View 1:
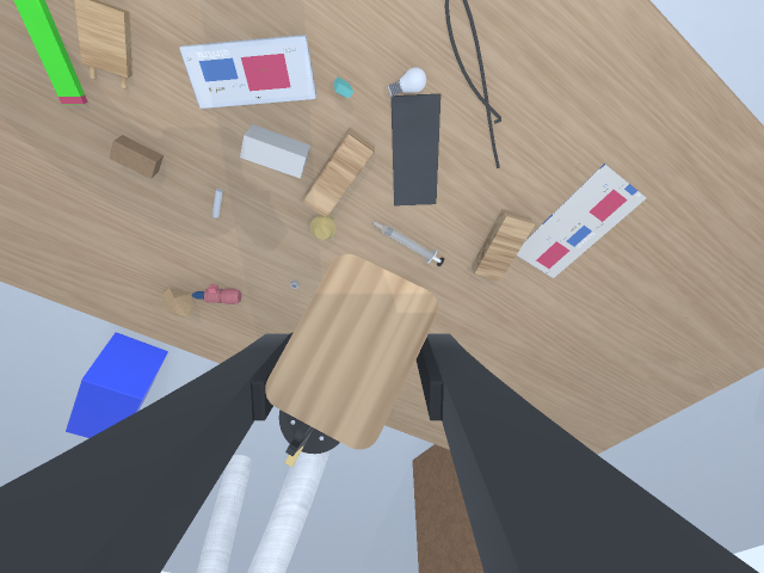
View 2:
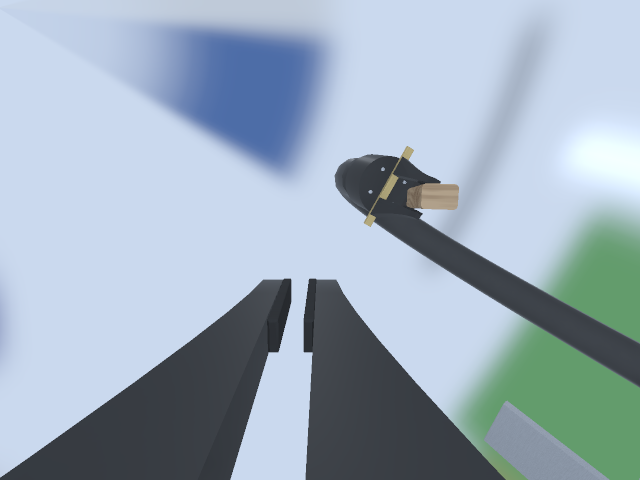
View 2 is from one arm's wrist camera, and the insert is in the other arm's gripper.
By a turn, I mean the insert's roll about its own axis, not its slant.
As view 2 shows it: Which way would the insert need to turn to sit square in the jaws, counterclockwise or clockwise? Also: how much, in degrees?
clockwise, 27 deg

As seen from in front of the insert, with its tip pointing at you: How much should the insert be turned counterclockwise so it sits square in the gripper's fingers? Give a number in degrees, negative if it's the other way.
-27
